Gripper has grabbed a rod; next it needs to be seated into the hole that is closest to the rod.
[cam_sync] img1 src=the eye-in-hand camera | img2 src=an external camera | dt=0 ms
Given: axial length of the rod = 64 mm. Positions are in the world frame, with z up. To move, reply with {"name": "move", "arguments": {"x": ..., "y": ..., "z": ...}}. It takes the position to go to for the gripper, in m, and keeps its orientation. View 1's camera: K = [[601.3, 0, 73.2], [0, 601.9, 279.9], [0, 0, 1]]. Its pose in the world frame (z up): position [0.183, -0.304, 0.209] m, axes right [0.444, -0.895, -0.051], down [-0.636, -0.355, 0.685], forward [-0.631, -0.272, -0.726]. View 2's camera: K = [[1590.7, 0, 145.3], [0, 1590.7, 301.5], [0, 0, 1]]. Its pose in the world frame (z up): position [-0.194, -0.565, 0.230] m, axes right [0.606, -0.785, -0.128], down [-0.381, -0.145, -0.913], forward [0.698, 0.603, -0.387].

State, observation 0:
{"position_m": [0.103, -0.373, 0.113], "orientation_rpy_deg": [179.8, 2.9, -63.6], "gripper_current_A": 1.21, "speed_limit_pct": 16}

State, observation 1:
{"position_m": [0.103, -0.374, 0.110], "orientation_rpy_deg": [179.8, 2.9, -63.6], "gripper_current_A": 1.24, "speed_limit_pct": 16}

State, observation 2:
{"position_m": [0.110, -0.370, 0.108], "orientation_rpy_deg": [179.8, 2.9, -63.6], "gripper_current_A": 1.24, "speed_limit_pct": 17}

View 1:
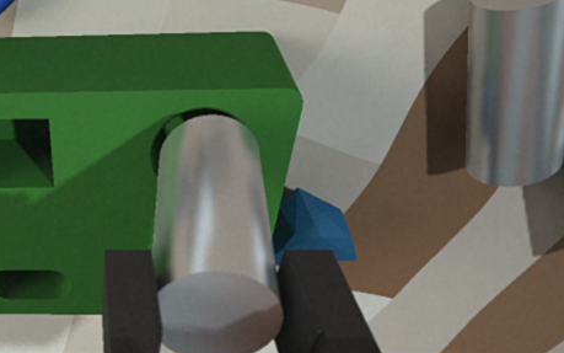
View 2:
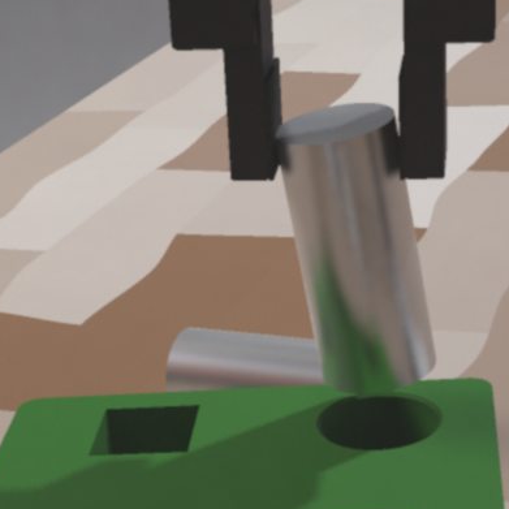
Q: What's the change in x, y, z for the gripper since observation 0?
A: [0.007, 0.003, -0.005]
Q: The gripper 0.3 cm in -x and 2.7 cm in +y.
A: {"name": "move", "arguments": {"x": 0.107, "y": -0.343, "z": 0.108}}
